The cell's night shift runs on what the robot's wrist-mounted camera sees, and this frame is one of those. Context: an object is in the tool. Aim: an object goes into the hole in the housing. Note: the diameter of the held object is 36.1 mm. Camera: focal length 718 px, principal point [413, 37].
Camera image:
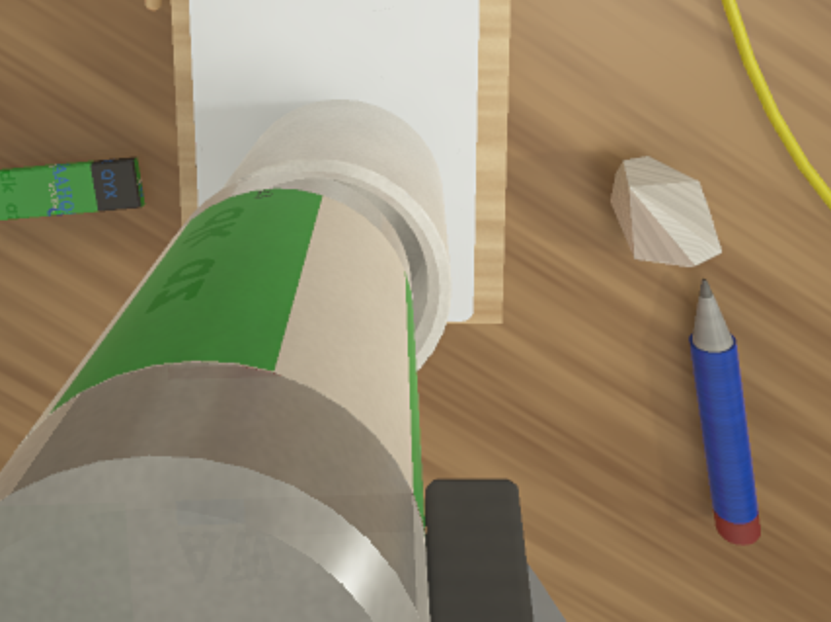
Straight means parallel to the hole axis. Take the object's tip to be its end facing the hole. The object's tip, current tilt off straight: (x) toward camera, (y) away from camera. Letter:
y

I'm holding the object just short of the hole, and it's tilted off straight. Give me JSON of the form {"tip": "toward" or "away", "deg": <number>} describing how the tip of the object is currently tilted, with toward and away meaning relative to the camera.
{"tip": "away", "deg": 2}

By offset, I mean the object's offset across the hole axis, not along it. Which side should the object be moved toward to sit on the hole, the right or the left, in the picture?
right

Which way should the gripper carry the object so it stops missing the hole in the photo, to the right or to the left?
It should carry it to the right.

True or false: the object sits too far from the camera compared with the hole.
False

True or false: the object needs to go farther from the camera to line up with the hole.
True
